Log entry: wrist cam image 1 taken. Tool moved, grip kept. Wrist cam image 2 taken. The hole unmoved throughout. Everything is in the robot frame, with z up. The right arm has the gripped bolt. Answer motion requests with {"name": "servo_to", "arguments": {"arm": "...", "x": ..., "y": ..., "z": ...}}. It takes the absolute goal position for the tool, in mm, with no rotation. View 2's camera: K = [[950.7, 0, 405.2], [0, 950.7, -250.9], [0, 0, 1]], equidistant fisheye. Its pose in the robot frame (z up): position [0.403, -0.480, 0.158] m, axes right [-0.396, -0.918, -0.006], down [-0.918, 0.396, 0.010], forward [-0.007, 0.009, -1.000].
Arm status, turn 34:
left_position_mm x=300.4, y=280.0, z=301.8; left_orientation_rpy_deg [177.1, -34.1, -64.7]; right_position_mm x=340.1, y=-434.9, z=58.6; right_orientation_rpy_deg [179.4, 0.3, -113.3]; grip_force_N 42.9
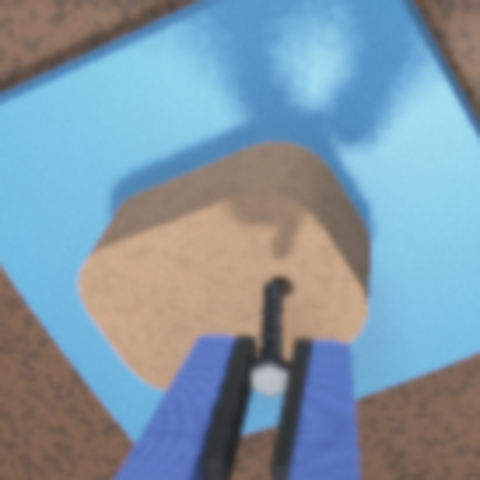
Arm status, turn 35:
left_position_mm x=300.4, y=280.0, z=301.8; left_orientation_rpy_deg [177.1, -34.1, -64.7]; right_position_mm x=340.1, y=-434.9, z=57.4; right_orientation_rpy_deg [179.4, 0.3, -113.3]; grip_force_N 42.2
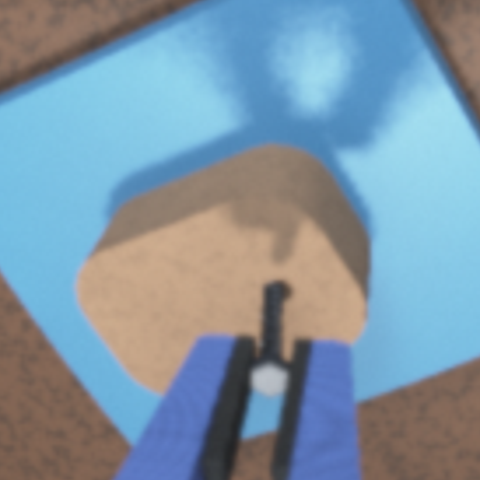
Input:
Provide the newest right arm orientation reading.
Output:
[179.4, 0.3, -113.3]
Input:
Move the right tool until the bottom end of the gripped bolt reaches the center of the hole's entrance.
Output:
{"name": "servo_to", "arguments": {"arm": "right", "x": 335.7, "y": -432.8, "z": 50.7}}
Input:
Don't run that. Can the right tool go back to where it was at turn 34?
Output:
{"name": "servo_to", "arguments": {"arm": "right", "x": 340.1, "y": -434.9, "z": 58.6}}
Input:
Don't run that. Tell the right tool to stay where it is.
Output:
{"name": "servo_to", "arguments": {"arm": "right", "x": 340.1, "y": -434.9, "z": 57.4}}
